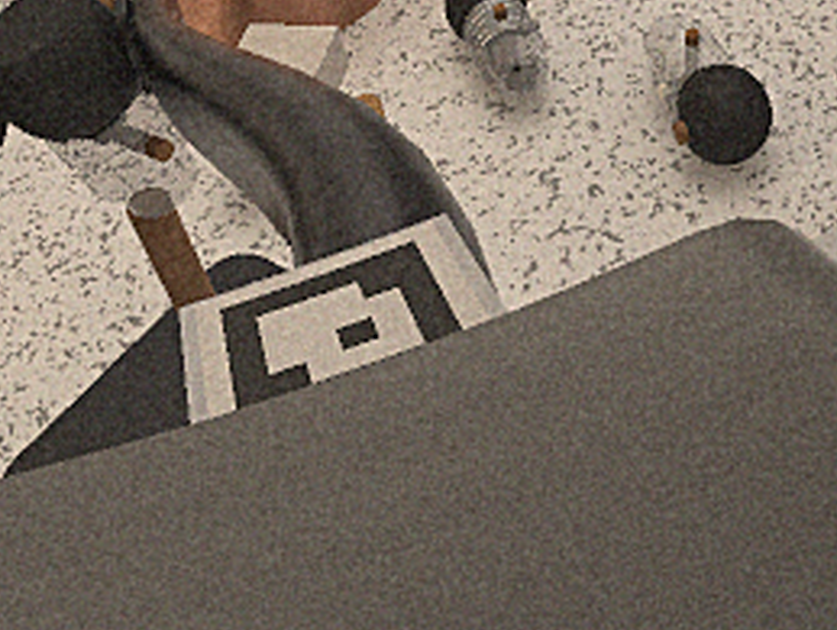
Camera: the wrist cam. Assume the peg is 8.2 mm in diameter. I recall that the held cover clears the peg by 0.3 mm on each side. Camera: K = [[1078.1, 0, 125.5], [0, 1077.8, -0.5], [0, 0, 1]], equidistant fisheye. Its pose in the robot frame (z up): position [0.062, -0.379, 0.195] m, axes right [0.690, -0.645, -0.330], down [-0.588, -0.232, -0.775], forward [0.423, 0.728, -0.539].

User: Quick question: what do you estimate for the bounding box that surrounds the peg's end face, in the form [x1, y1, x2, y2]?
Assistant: [127, 187, 166, 217]

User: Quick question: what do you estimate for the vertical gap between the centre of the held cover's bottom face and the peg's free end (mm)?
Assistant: 5

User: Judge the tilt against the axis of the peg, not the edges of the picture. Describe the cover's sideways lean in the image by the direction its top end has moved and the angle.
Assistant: Left, 12°

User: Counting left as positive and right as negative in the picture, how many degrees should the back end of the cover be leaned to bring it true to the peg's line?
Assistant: -12°

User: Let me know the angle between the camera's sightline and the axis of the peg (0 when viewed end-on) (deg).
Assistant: 47

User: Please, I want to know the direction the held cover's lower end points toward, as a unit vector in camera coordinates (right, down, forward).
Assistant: [0.51, 0.67, 0.54]

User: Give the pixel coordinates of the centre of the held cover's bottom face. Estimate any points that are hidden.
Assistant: (162, 184)

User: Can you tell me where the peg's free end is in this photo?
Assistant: (146, 202)

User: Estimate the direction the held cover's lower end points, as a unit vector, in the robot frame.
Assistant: [0.19, -0.09, -0.98]

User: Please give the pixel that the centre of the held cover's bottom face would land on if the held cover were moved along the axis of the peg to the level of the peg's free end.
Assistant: (171, 204)

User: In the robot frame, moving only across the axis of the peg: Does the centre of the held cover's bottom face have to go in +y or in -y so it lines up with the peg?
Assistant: +y

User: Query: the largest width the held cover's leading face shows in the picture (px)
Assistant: 82

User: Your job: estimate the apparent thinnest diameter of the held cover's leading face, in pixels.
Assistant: 54

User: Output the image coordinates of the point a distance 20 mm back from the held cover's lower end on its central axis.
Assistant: (99, 112)

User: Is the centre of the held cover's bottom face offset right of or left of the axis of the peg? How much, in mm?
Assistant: 4 mm right

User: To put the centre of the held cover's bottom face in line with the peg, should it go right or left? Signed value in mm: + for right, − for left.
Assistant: -4

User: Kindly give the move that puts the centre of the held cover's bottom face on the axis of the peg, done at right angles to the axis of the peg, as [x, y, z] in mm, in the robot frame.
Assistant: [-1.9, 4.4, 0.0]

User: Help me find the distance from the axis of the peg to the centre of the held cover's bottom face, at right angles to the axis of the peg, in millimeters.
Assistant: 5
